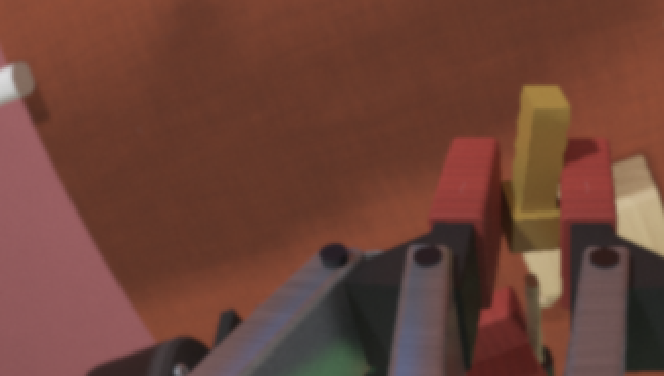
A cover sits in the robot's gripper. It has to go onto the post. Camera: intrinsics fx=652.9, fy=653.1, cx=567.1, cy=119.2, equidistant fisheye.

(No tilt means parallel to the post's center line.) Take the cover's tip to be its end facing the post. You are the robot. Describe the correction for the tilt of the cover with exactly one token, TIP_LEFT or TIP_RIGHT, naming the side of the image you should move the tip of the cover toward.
TIP_RIGHT
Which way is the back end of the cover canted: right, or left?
It's canted right.
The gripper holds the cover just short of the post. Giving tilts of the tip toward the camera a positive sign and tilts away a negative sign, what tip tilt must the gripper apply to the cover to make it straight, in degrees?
+4°
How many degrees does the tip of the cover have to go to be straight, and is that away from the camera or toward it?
4°, toward the camera
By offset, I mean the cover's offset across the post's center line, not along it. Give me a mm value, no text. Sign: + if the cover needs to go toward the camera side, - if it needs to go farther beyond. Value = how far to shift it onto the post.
2.3
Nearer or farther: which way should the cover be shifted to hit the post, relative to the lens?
Nearer
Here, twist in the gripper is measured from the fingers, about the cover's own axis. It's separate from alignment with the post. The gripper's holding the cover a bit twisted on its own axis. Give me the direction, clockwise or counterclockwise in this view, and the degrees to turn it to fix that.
Clockwise, 17°
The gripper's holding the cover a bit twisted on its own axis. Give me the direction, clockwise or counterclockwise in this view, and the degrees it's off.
Counterclockwise, 17°
